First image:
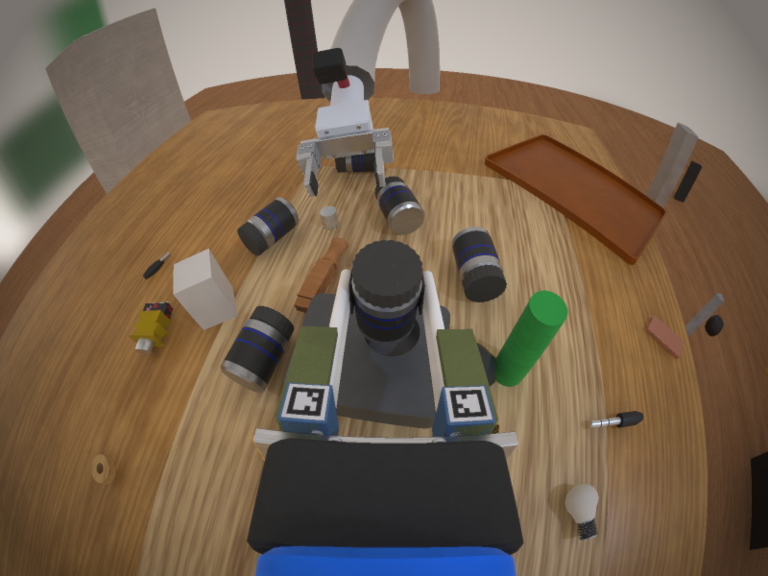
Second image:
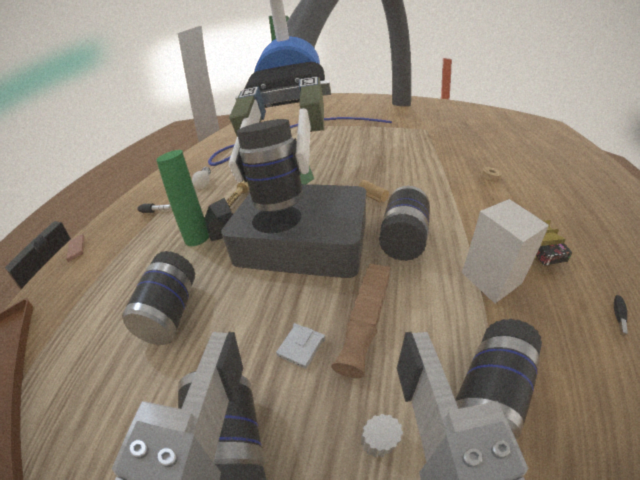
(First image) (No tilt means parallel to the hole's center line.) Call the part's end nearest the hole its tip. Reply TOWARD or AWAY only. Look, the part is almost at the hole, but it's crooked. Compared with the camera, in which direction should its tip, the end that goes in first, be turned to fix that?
TOWARD

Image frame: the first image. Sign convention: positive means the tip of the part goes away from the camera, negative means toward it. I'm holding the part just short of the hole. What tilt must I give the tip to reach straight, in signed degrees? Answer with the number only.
-5

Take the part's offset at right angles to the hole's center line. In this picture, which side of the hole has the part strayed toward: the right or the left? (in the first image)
It has strayed toward the left.

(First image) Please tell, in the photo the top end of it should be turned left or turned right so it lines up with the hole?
left
